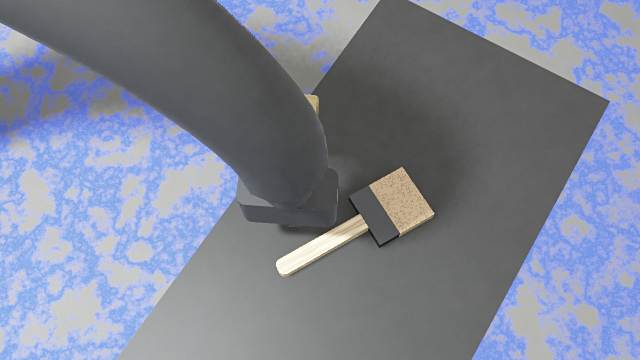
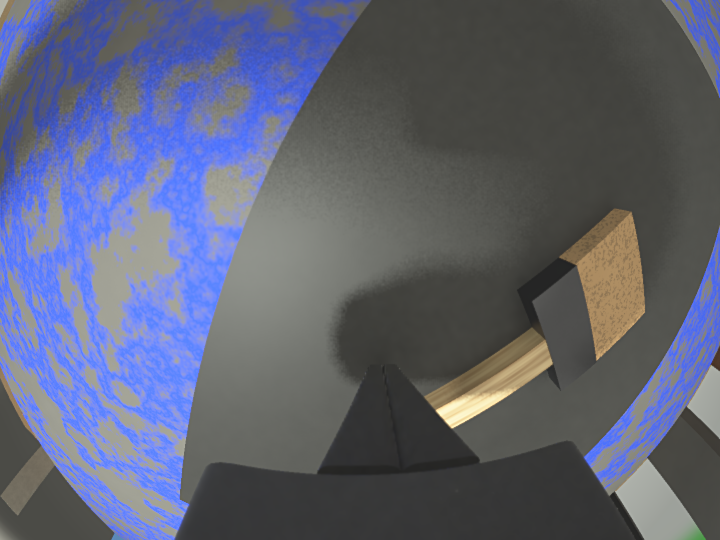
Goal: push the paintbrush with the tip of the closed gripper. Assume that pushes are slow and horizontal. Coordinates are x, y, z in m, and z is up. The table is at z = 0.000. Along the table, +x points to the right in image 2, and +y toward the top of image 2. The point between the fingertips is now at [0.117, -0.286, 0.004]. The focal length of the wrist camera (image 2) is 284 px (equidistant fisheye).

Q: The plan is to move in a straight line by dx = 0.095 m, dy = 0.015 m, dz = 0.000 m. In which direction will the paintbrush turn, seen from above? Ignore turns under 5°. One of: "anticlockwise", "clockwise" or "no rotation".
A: no rotation

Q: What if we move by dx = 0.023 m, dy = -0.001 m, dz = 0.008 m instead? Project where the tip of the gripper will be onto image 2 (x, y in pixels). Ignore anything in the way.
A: [438, 382]

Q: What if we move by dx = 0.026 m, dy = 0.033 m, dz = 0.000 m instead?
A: [452, 299]

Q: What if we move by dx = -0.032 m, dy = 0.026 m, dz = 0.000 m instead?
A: [302, 316]
